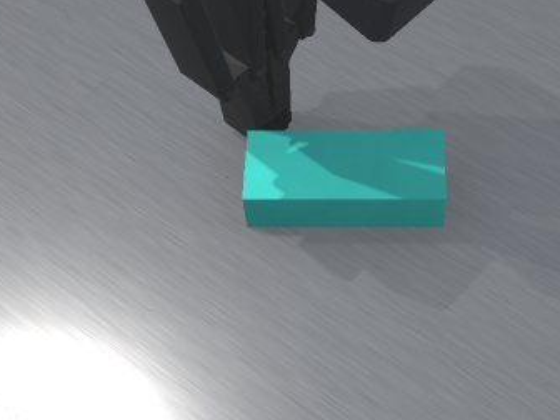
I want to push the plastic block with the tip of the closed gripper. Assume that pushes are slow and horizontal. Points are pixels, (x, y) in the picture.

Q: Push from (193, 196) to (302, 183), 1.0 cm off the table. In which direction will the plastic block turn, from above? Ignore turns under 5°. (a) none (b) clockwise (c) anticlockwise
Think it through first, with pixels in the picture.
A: In the picture, it goes mostly right.
The center of mass is at (345, 178).
The push's line passes through the center of mass.
Pushing right, through the center of mass, slides it with almost no turn.
Answer: a
